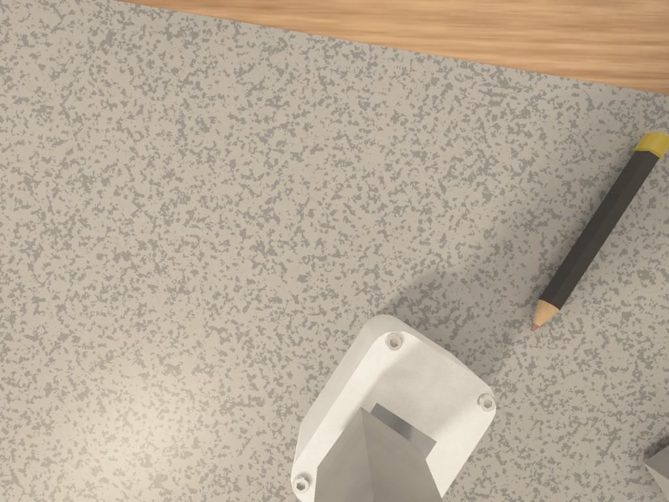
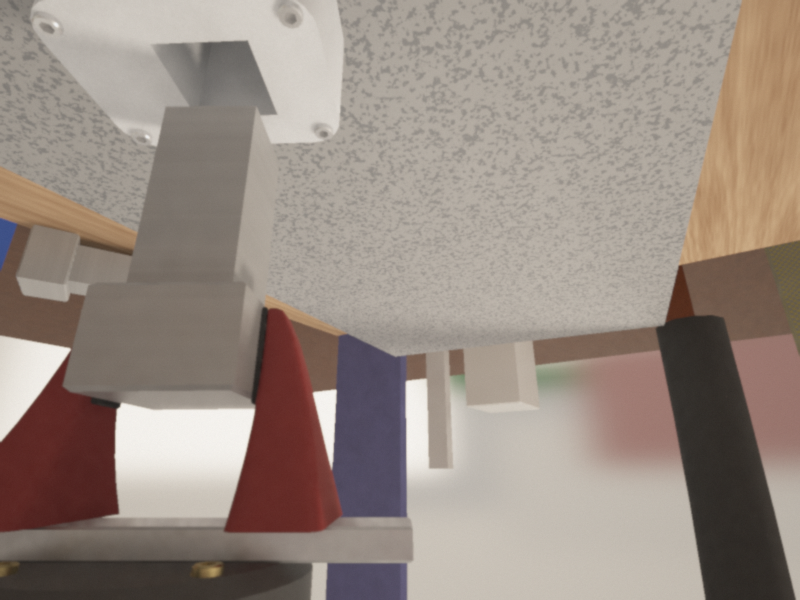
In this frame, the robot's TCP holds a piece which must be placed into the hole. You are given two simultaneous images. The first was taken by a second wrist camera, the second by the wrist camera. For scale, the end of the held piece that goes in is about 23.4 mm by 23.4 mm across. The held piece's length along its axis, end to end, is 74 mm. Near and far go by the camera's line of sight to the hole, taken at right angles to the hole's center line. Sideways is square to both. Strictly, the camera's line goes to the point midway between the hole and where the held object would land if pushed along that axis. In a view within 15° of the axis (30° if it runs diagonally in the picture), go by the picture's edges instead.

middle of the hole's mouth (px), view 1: (387, 452)
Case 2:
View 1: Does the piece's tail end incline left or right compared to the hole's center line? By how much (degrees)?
0.7° left
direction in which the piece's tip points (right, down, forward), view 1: [0.01, 0.00, 1.00]
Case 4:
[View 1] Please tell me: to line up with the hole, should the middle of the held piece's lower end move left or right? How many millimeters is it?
6 mm right
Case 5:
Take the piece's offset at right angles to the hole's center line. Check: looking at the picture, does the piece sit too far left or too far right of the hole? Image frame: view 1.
Too far left
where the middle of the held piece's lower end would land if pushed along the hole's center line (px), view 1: (366, 439)
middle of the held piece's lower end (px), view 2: (227, 137)
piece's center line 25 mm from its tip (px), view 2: (215, 214)
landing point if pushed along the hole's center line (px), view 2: (232, 106)
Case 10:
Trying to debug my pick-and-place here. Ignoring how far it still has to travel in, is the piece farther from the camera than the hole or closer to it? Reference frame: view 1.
Closer
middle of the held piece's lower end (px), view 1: (369, 458)
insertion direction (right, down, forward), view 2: [0.00, -0.93, 0.36]
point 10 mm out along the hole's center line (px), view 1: (391, 469)
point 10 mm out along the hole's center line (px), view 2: (214, 111)
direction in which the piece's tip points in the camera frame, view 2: [-0.01, -0.94, 0.35]
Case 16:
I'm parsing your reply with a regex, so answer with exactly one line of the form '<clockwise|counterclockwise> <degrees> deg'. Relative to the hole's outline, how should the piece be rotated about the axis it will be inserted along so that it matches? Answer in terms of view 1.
counterclockwise 2.4 deg
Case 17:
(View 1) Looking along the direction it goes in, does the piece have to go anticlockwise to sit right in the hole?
Yes
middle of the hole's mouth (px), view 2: (219, 82)
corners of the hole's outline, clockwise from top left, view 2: (149, 43), (247, 40), (277, 114), (196, 117)
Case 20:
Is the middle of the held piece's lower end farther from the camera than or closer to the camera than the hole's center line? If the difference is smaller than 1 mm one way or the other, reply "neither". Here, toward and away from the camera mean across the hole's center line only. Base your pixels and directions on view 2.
farther
